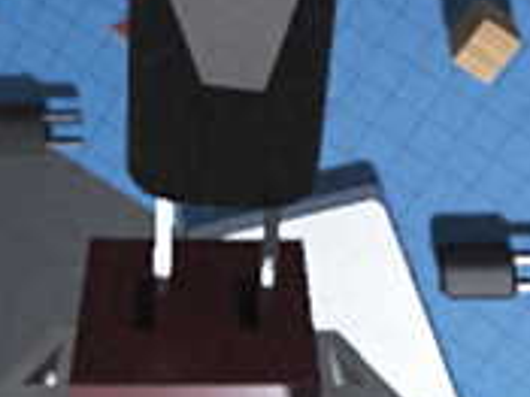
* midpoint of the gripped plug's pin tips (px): (215, 279)
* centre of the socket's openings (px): (196, 303)
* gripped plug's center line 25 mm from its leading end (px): (225, 112)
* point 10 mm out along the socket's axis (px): (196, 242)
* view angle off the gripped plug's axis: 42.4 degrees
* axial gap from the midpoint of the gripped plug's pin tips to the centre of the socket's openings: 4 mm
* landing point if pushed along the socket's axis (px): (214, 300)
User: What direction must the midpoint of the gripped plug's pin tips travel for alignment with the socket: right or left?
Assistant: left
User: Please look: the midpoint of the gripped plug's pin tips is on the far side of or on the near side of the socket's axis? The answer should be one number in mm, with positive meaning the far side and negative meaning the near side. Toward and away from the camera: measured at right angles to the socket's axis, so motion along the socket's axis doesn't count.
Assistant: 0
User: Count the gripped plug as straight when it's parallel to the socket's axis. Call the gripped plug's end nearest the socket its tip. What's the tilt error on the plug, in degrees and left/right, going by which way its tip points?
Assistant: 1.7° left
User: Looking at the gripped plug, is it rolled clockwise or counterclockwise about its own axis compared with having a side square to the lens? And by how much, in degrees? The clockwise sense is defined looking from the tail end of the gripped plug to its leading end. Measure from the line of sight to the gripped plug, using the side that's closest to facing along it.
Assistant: counterclockwise, 0.6 degrees
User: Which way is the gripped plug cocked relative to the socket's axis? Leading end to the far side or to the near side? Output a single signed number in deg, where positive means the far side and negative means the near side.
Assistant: -1.3
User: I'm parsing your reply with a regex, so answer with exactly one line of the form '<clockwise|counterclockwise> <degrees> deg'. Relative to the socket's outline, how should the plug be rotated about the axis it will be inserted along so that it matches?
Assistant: counterclockwise 2.9 deg
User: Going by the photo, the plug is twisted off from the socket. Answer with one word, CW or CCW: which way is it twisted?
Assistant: CW
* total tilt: 2.2 degrees
